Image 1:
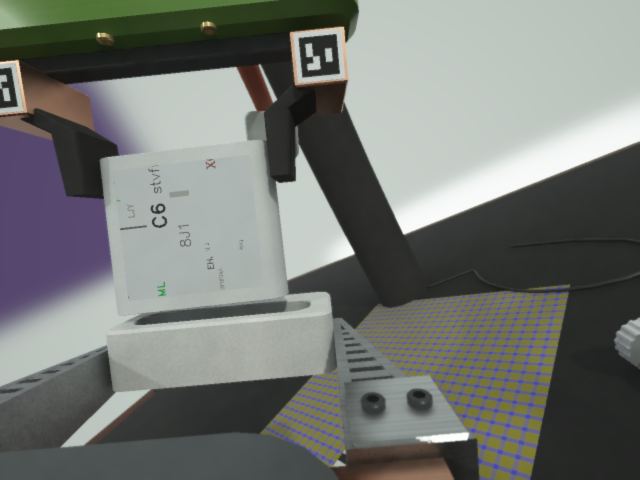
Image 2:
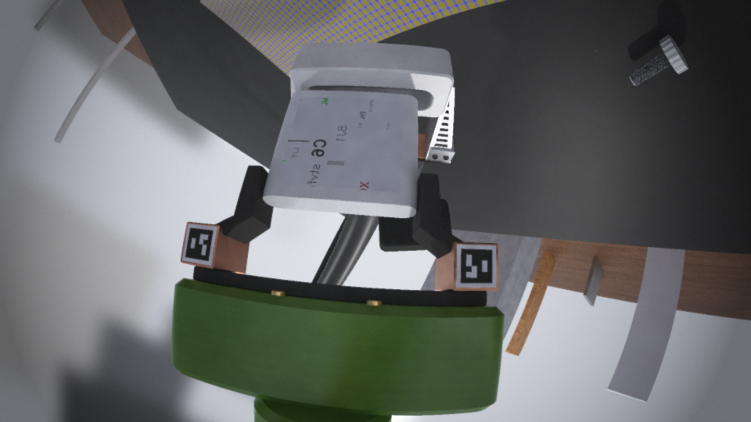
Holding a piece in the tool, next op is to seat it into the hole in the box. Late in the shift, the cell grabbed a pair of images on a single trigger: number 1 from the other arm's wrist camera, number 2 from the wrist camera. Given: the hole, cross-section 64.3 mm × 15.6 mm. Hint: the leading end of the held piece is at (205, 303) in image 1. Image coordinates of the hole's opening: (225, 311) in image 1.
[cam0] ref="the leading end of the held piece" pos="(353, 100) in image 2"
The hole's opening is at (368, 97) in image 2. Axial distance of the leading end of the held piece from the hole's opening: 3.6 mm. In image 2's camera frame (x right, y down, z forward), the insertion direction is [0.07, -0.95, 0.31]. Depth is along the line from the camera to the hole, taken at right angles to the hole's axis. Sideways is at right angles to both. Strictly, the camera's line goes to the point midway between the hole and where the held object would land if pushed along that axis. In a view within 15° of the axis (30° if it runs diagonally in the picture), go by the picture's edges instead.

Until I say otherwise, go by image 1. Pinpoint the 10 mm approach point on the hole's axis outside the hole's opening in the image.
(222, 285)
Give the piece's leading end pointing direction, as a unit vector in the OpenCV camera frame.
[0.11, 0.99, 0.01]
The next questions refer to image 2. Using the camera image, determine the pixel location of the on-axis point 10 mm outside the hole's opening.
(367, 112)
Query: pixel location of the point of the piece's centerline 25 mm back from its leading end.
(346, 141)
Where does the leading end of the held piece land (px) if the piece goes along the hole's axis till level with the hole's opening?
(354, 95)
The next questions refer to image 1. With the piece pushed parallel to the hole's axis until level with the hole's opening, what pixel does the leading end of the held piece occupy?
(206, 312)
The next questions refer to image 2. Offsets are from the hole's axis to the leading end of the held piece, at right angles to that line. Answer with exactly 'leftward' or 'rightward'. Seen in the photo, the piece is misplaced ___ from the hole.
leftward
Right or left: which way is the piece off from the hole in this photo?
It's off to the left.
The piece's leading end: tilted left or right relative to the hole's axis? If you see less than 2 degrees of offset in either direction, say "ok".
ok
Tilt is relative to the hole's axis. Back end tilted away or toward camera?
toward
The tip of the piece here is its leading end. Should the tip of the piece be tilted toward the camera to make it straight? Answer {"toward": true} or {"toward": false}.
{"toward": true}
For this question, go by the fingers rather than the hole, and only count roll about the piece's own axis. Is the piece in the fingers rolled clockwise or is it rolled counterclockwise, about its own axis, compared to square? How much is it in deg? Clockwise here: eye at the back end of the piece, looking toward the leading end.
0 degrees
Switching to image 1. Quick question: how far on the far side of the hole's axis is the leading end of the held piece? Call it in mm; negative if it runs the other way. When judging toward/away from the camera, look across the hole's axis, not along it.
+3.6
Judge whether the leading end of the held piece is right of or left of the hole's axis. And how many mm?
6.5 mm left
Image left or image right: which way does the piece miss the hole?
Image left
